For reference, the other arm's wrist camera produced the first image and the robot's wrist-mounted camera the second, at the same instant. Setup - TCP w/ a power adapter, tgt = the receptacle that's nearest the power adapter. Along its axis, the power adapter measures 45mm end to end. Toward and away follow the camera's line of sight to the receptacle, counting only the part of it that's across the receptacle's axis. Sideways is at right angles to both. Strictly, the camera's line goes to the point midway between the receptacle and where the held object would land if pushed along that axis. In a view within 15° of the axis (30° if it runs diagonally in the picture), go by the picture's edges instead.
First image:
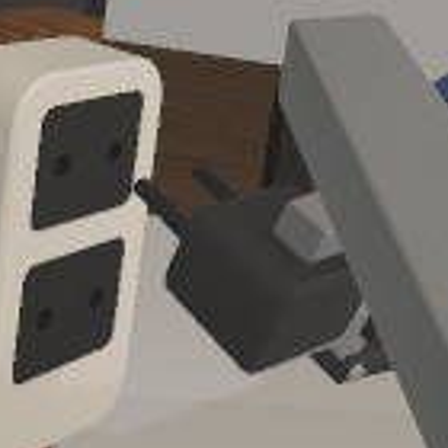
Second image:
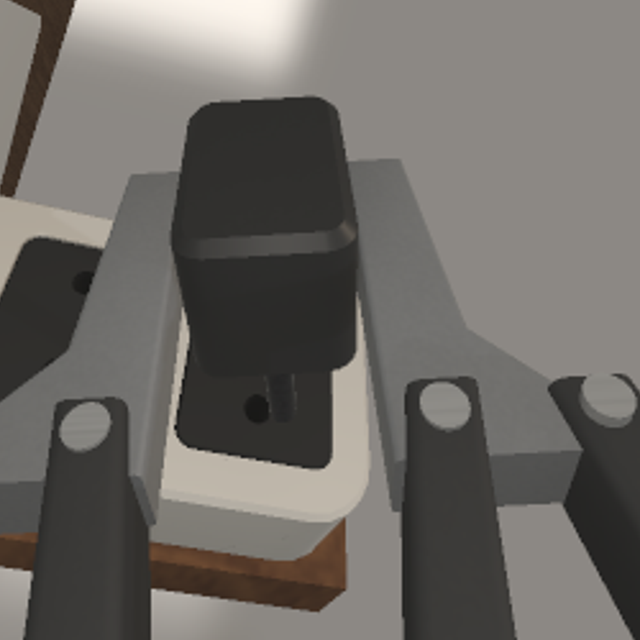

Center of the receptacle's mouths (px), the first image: [89, 159]
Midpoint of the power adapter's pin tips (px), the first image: [169, 176]
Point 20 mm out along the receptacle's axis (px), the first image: [159, 188]
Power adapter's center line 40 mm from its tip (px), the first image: [299, 303]
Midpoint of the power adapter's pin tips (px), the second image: [281, 360]
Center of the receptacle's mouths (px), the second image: [261, 361]
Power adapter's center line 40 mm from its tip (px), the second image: [265, 184]
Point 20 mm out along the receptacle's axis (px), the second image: [289, 307]
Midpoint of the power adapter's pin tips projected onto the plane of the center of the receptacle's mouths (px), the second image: [257, 402]
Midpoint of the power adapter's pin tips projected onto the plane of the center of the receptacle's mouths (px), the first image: [112, 153]
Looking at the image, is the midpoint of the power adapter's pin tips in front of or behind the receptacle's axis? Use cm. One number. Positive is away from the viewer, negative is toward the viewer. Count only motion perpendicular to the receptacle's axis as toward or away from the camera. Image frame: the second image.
-0.78
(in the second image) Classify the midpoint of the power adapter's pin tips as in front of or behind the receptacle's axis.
In front
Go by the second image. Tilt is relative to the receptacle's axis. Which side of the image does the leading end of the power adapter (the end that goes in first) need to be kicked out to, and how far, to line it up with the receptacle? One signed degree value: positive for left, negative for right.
20°
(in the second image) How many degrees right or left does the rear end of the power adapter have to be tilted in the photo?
20° right.
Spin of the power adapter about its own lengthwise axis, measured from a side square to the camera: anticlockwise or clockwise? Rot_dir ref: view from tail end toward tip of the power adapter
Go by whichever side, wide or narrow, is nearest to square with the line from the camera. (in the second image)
Clockwise
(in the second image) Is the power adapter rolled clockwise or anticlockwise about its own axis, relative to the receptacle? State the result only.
Anticlockwise
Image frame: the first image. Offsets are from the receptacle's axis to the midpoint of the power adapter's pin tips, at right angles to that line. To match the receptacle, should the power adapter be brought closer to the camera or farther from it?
Closer
